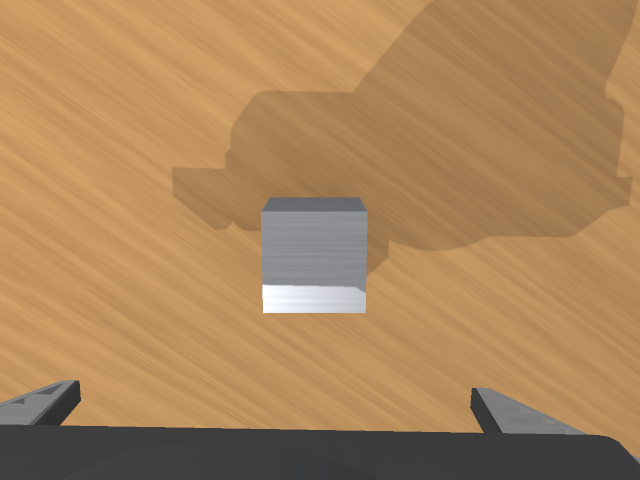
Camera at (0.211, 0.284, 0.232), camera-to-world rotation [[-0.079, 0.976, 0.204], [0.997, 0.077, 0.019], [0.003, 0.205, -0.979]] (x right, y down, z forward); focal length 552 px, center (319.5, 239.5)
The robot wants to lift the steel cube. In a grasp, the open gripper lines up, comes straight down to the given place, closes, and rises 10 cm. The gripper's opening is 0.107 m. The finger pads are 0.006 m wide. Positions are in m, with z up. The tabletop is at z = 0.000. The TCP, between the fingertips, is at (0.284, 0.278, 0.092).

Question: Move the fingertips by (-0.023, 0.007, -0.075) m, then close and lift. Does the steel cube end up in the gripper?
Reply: Yes.
